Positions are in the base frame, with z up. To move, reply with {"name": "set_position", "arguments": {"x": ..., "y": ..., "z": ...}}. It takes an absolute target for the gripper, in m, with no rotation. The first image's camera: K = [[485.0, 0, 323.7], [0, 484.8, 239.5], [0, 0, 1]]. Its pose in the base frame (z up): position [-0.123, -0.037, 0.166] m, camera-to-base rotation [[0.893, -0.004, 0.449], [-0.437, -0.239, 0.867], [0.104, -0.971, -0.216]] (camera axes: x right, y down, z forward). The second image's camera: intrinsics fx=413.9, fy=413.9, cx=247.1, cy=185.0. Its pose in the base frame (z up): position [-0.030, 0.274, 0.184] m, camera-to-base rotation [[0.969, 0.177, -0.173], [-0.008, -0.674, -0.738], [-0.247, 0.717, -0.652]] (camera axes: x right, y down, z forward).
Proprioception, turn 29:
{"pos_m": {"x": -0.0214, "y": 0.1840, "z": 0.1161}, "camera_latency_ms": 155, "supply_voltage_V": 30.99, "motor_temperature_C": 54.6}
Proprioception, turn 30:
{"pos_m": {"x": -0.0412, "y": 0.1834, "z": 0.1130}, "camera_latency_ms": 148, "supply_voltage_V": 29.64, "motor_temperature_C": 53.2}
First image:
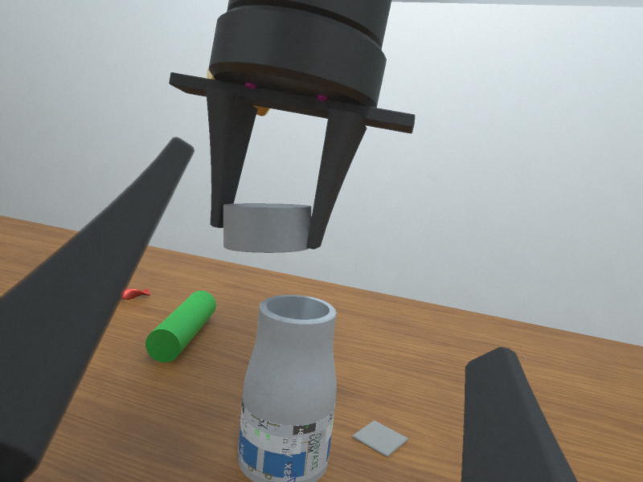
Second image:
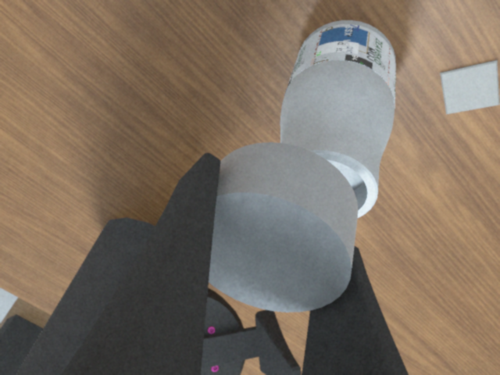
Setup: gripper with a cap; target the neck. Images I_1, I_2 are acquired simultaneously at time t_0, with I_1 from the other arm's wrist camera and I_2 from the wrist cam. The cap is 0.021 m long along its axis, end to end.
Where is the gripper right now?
{"x": -0.0412, "y": 0.1834, "z": 0.1130}
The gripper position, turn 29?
{"x": -0.0214, "y": 0.1840, "z": 0.1161}
